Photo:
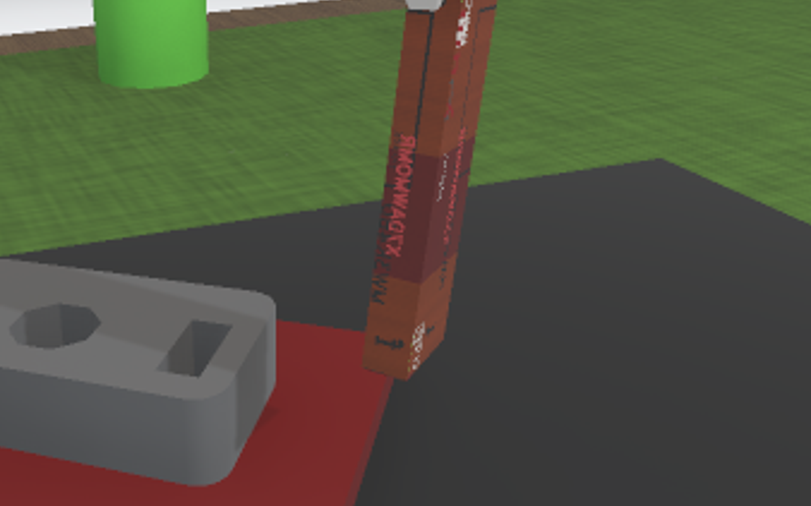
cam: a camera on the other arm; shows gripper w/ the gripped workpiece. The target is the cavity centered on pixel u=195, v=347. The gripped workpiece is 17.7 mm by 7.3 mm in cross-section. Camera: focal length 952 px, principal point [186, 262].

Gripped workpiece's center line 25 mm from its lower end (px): [424, 206]
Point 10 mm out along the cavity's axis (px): [193, 297]
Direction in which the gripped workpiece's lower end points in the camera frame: [-0.05, 0.93, 0.36]
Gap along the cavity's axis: 5.5 mm
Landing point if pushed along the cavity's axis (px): [401, 383]
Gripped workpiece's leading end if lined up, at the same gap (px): [194, 320]
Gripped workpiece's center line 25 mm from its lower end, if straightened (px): [413, 211]
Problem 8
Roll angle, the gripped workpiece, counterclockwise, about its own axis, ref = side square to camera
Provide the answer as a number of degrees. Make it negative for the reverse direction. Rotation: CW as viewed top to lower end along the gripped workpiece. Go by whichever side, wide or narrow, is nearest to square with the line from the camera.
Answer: -16
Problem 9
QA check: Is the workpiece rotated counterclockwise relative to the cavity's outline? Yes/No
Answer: No
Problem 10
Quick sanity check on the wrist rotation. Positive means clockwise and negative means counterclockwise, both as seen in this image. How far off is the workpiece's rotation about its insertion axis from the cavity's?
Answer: 12°
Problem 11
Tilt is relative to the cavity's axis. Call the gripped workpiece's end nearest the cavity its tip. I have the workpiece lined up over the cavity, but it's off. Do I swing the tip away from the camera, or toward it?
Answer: Away from the camera.
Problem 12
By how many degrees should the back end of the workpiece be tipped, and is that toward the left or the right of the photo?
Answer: 5°, toward the left.
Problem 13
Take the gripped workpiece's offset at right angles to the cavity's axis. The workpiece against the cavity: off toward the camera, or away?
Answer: toward the camera
